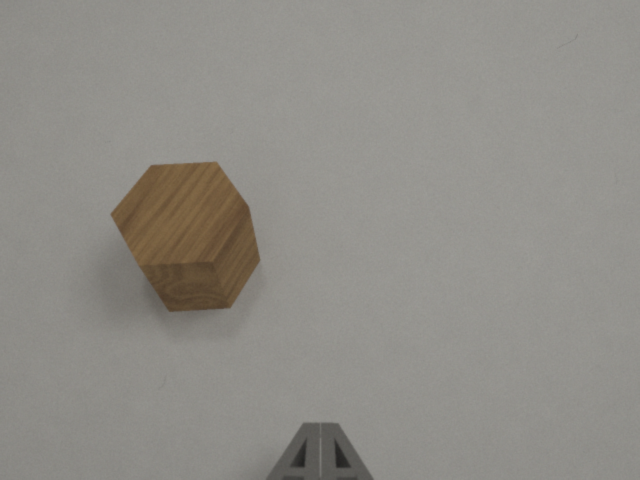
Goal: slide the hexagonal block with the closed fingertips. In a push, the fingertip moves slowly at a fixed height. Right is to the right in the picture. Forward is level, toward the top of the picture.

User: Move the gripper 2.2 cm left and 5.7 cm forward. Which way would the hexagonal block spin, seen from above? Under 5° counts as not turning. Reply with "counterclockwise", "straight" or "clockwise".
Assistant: counterclockwise
